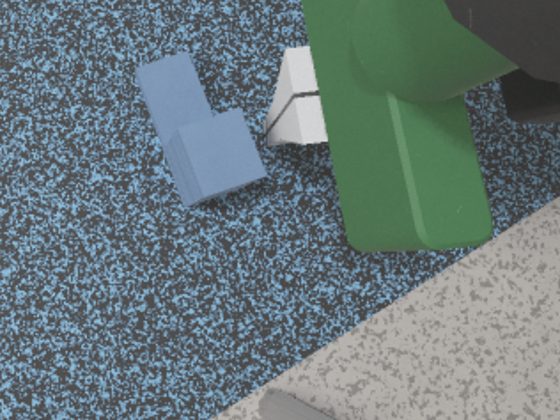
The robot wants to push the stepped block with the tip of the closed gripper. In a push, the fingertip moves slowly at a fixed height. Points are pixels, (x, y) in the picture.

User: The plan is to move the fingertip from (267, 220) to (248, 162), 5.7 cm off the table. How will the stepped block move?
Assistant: It slides, and turns counterclockwise by about 10° (seen from above).
